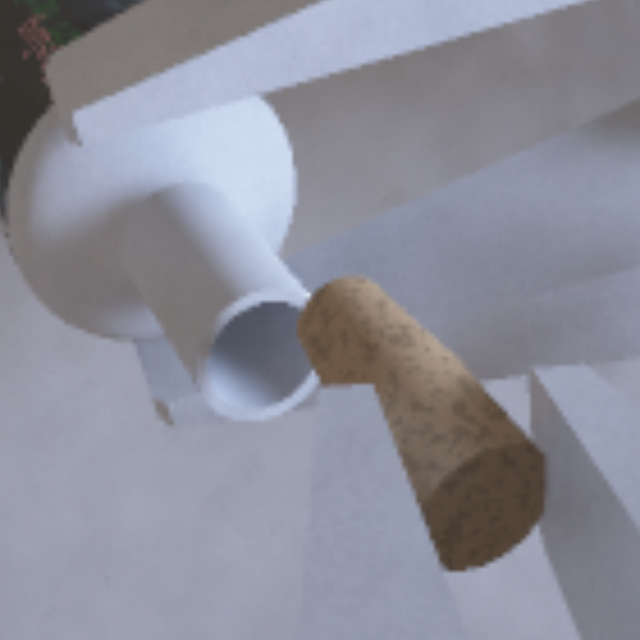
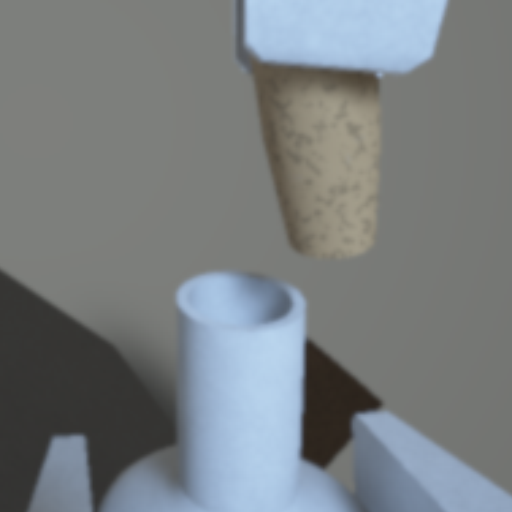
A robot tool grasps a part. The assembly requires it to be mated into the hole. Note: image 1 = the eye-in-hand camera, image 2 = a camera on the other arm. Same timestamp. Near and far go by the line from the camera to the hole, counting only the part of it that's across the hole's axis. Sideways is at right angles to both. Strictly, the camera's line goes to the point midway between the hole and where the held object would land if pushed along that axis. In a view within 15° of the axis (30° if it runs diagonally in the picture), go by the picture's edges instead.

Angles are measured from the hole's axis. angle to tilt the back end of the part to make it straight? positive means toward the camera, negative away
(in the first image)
+8°
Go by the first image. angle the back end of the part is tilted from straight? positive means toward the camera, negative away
-8°
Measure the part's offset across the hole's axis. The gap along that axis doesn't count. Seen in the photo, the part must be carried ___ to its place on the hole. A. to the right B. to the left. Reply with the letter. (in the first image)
B
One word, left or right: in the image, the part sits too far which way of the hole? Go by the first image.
right
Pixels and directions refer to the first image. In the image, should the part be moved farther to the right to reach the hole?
No
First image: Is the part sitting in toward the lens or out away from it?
in
